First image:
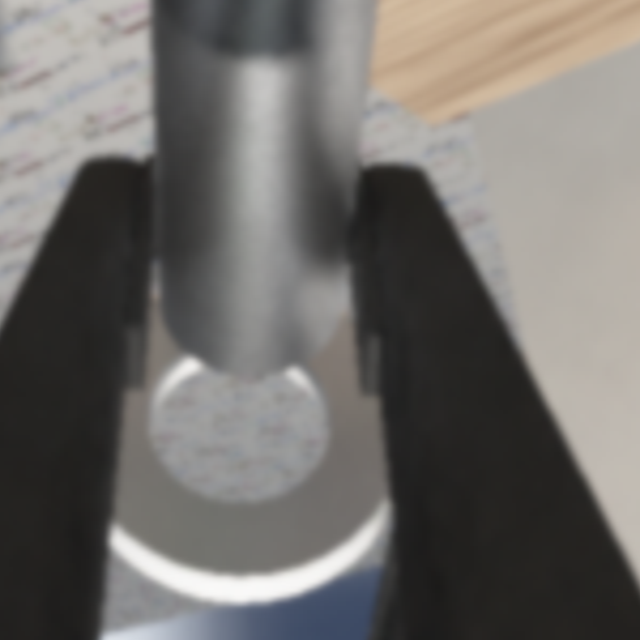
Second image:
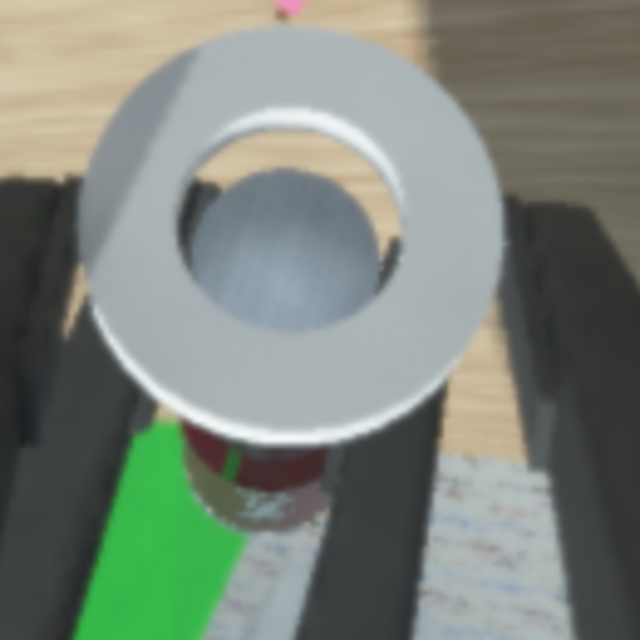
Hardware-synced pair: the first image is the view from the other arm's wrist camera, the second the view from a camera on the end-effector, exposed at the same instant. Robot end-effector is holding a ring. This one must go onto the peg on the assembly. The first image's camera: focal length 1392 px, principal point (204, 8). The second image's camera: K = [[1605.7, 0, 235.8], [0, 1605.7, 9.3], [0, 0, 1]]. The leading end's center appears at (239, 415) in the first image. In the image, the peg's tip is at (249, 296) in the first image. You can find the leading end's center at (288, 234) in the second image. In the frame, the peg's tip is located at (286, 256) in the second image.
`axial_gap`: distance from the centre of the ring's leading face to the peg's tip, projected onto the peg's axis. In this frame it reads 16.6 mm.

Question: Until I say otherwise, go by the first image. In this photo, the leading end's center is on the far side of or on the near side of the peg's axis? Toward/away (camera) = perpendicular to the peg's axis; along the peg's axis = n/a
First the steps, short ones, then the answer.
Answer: The first image: leading end at (239, 415), peg at (249, 296)
The second image: leading end at (288, 234), peg at (286, 256)
Let g be the gap along the axis, d the offset away from the first image's camera, and s the offset to the right in the first image
s ≈ -0.5 mm
In the first image it looks 12.0 mm out along the axis: 0.57 g - 0.82 d = 12.0
In the second image it looks 1.8 mm out along the axis: 0.29 g + 0.94 d + 0.15 s = 1.8
Solving: g = 16.6 mm, d = -3.1 mm
Answer: Near side
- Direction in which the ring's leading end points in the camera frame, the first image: [0.00, -0.72, -0.69]
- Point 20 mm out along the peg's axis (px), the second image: (293, 185)
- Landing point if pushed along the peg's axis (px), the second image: (282, 289)
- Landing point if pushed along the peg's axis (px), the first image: (243, 324)
